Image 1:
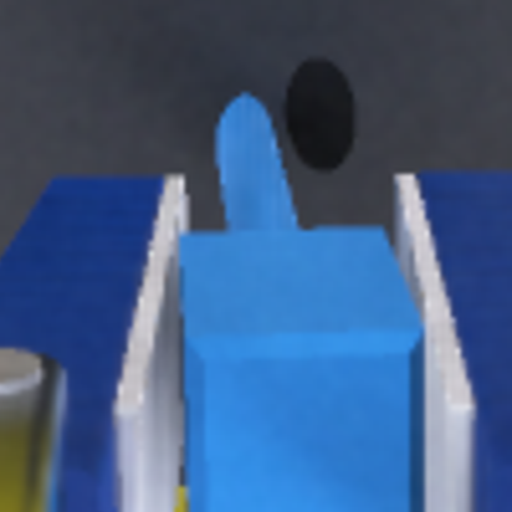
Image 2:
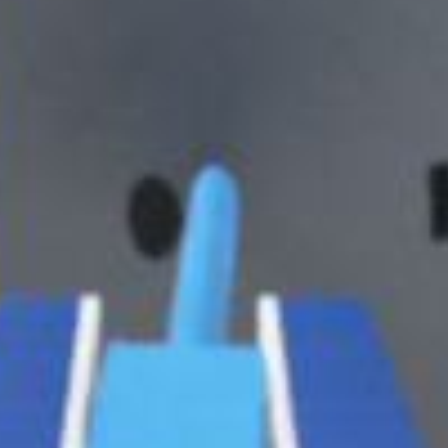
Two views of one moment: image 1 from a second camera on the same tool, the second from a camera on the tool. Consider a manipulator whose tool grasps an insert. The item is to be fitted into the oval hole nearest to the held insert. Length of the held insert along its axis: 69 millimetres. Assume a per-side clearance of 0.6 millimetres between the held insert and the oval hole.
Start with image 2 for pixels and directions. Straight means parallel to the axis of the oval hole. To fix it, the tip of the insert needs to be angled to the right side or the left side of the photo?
It needs to be angled to the left side.

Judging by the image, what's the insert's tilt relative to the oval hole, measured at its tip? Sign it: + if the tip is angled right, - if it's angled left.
2°

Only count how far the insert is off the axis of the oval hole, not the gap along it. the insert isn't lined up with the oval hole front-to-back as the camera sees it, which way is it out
forward, toward the camera

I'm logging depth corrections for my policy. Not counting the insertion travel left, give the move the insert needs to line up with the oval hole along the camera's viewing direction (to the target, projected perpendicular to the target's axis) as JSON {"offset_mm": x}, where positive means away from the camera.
{"offset_mm": 2.8}

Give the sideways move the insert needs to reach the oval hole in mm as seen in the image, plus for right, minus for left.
-6.7 mm

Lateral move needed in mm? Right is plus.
-6.7 mm

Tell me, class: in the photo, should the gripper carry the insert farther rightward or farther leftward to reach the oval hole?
It should carry it farther leftward.
